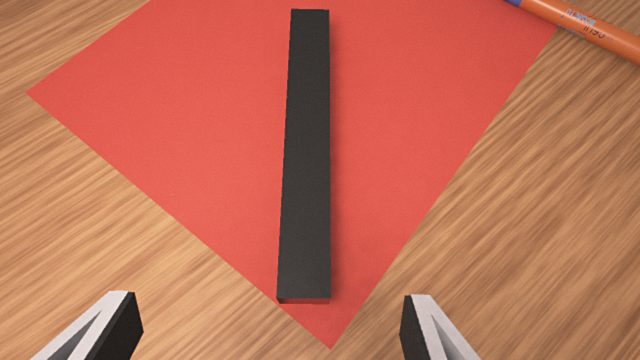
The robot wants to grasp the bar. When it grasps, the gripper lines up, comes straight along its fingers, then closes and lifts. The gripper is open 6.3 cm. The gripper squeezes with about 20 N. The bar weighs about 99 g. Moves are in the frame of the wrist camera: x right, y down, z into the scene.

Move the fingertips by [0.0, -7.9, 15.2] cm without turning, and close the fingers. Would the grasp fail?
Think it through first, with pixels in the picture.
Open fingertips: [251, 104] and [351, 106]
Their height above the table: 1.3 cm
Way in: clear.
The fingers overlap it by 2.0 cm from their tips.
Width at the pads: 2.5 cm
Once gripped, the pads press on it head-on.
Weight: about 99 g
Center of mass: [307, 138]
The pads can hold that.
Answer: No.

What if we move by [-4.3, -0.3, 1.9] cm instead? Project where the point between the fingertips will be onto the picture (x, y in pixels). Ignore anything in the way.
[128, 282]

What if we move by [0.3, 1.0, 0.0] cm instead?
[284, 353]

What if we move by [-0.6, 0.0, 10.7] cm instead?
[284, 242]

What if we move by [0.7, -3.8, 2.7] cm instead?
[305, 161]

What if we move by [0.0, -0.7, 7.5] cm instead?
[292, 237]

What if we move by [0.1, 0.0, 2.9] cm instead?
[286, 282]

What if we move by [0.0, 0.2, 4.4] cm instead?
[286, 277]
